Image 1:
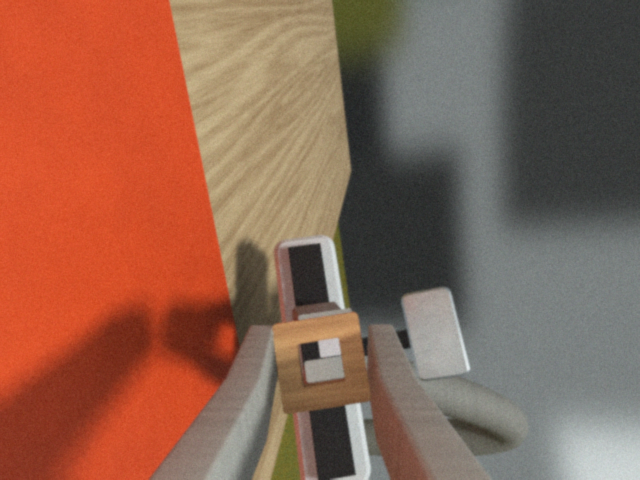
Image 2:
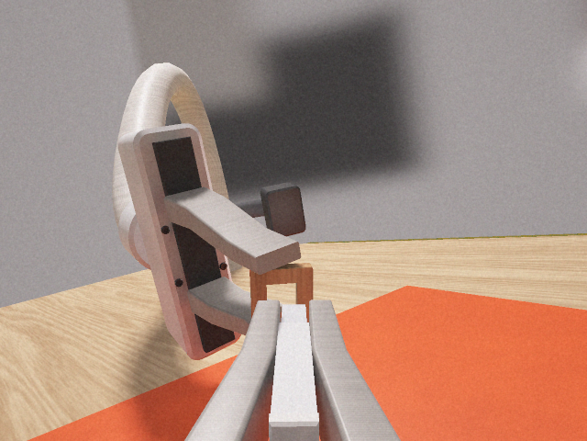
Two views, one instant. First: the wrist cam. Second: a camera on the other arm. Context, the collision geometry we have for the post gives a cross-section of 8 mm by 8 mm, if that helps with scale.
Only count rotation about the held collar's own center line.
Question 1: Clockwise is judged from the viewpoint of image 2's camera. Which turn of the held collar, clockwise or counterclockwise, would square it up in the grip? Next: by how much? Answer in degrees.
8° counterclockwise
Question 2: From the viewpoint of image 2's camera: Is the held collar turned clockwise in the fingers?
Yes
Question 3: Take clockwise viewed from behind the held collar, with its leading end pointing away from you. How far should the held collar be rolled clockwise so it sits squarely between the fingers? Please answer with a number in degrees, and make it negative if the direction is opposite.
+8
